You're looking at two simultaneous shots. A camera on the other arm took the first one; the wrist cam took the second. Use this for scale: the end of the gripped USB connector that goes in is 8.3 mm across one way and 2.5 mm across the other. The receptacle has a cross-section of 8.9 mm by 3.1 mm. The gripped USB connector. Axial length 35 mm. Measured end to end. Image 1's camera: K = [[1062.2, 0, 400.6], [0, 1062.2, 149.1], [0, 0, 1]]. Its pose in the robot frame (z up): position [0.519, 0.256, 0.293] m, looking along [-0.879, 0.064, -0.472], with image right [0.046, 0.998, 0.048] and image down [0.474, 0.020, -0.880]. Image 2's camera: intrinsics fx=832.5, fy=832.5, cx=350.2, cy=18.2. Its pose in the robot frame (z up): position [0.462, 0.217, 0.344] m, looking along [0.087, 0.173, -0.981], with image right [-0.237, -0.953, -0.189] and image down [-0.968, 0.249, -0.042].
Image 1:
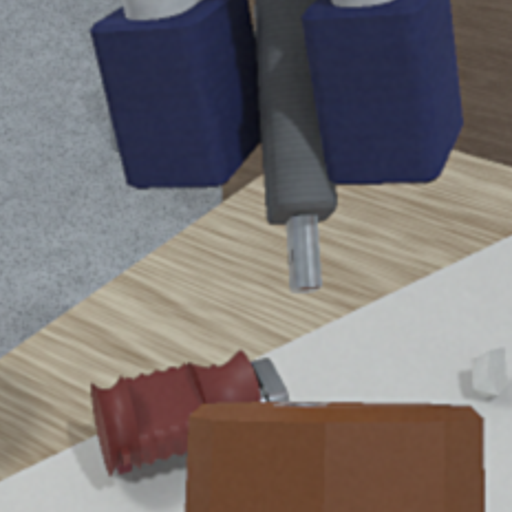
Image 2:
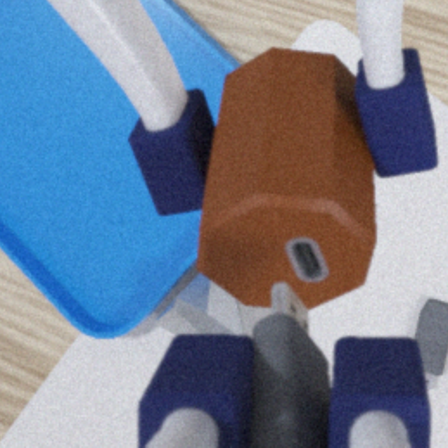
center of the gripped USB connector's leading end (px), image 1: (305, 291)
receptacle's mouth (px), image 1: (302, 404)
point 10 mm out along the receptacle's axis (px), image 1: (305, 300)
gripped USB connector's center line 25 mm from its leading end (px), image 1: (289, 34)
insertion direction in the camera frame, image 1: [-0.01, 0.98, -0.21]
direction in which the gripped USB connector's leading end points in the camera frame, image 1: [0.08, 0.98, -0.16]
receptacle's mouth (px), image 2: (307, 260)
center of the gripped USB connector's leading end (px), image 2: (290, 299)
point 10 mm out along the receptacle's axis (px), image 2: (305, 319)
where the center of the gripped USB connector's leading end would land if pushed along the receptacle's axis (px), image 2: (293, 237)
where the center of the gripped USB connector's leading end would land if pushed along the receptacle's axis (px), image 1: (302, 405)
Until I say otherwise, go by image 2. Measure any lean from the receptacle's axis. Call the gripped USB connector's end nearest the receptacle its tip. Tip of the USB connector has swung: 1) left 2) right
1
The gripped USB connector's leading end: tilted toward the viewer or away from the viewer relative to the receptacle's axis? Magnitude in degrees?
away, 4°
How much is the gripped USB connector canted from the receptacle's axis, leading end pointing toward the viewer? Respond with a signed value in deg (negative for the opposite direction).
-4
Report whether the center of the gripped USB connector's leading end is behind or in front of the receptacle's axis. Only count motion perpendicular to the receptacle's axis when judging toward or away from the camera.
in front
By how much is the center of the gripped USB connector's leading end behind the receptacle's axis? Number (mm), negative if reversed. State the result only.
-5
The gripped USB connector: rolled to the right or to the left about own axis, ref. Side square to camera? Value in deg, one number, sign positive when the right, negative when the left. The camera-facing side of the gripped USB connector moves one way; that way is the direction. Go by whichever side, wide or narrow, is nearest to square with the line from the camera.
-26
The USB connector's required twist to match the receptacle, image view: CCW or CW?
CW
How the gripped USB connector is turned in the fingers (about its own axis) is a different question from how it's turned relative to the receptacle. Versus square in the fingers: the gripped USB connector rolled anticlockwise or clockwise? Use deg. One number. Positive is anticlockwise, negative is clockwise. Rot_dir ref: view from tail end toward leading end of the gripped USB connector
+25
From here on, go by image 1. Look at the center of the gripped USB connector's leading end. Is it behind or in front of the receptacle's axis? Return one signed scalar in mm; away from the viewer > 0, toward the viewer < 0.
-6
